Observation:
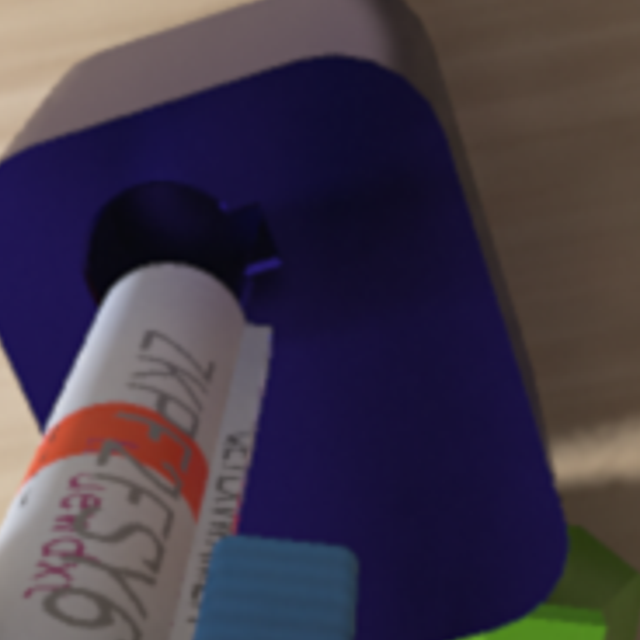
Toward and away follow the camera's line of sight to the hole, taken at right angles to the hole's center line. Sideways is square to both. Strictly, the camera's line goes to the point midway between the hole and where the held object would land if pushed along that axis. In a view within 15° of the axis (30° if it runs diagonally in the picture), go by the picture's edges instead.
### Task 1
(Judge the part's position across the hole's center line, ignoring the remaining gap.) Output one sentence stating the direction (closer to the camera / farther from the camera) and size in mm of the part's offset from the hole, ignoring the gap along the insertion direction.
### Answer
The part is 3 mm farther from the camera.
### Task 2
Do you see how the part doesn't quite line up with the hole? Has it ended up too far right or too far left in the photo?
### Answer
It's ended up too far right.
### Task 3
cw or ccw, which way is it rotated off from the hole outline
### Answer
cw
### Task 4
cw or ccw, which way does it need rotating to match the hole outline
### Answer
ccw
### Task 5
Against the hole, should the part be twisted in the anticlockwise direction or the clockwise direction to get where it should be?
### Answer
anticlockwise
